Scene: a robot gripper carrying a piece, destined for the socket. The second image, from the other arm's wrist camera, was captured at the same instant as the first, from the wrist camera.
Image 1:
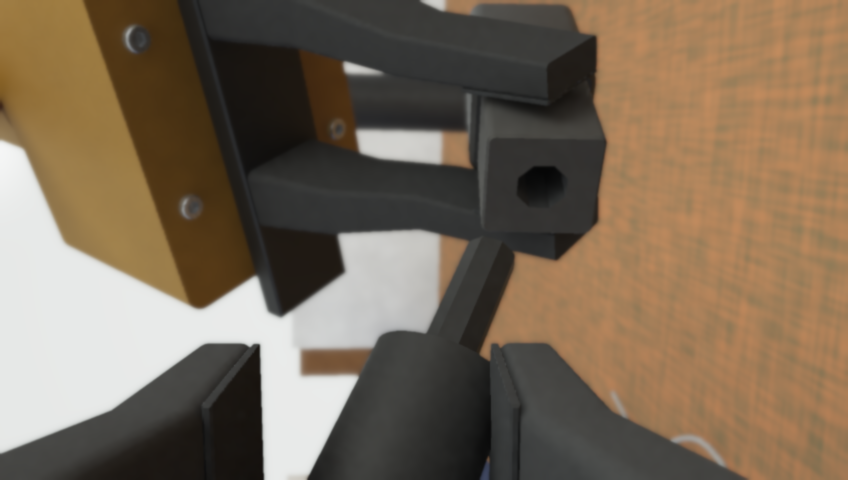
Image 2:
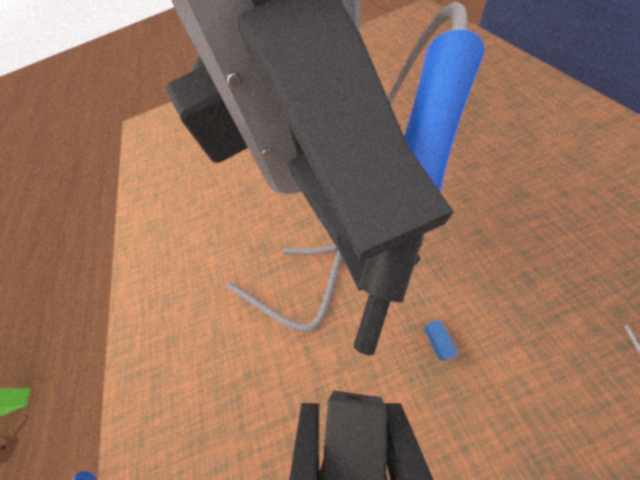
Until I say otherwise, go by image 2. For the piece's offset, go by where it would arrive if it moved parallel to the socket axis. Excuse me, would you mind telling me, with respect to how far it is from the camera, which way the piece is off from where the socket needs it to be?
Too near the camera

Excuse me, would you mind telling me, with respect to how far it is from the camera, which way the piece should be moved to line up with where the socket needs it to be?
Farther from the camera

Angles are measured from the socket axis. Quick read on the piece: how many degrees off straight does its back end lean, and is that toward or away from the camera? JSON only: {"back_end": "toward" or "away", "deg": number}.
{"back_end": "toward", "deg": 21}

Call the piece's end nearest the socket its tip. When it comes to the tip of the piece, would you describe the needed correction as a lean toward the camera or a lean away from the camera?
Toward

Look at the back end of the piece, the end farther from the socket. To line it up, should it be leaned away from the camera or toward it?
Away

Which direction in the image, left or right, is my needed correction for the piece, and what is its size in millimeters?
Left, 1 mm

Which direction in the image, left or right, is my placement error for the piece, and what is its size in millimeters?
Right, 1 mm

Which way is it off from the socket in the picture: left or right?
Right

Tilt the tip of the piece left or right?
Right

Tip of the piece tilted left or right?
Left
